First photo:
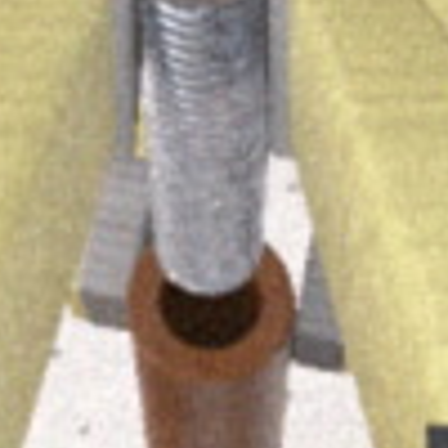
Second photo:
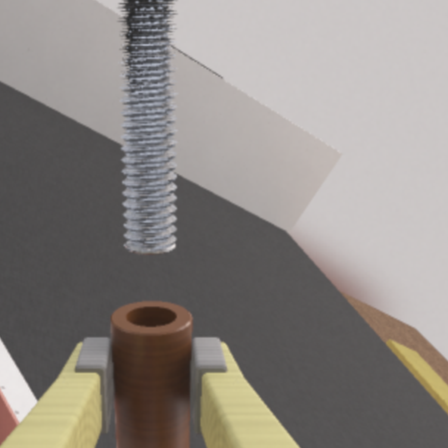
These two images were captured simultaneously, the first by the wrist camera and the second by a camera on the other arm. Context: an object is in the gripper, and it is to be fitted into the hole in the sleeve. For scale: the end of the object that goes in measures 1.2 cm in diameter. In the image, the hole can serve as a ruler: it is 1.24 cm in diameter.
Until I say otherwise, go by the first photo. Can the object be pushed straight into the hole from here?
Yes. It's lined up and straight, so slide it straight in.
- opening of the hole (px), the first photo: [210, 299]
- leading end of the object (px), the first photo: [209, 244]
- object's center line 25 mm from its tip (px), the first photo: [207, 147]
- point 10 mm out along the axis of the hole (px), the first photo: [210, 268]
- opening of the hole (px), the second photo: [151, 316]
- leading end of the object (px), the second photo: [150, 247]
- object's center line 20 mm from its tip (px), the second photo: [149, 155]
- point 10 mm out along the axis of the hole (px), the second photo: [150, 277]
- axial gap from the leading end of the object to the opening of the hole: 17.2 mm
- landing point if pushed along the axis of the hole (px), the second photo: [151, 316]
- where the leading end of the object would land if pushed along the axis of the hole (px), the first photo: [210, 299]
